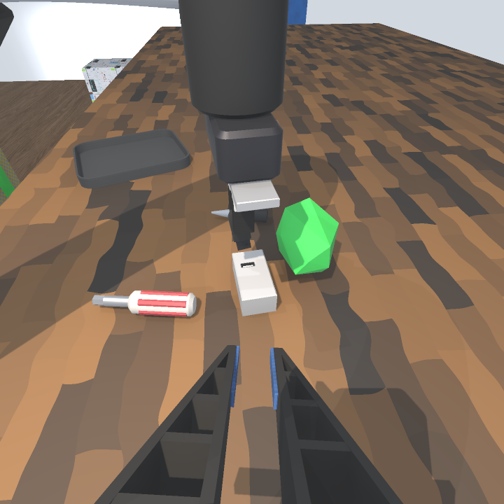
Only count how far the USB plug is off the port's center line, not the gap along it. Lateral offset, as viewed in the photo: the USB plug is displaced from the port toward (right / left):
Left
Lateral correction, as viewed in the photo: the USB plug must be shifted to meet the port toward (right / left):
Right
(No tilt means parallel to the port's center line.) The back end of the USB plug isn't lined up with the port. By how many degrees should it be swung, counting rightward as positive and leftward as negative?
+7°
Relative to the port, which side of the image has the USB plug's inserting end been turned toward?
Right
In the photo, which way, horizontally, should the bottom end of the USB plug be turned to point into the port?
Left
